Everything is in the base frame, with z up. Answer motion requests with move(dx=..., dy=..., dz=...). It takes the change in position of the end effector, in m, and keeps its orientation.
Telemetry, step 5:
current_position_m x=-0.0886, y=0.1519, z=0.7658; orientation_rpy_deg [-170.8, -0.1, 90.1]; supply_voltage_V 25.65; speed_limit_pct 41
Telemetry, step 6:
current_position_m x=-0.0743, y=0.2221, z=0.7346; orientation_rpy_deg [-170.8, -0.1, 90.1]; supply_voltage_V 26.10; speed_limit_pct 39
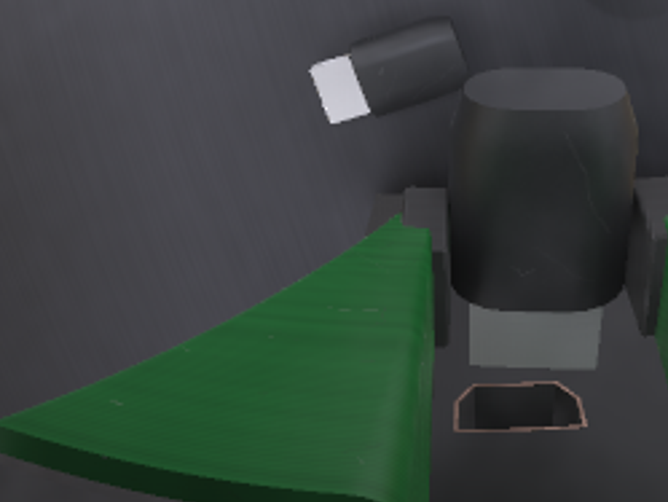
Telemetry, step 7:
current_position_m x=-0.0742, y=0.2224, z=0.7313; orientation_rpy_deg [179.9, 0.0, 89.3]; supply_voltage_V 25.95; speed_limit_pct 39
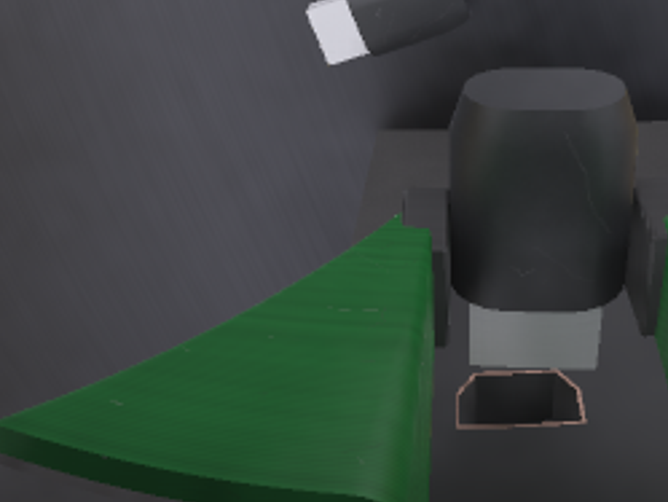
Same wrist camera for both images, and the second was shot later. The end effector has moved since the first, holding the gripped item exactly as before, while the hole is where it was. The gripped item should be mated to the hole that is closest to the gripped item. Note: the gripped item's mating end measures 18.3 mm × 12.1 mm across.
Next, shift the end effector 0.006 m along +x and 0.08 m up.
move(dx=0.0060, dy=0.0000, dz=0.0800)
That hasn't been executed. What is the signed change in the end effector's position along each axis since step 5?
x=0.0144, y=0.0705, z=-0.0345
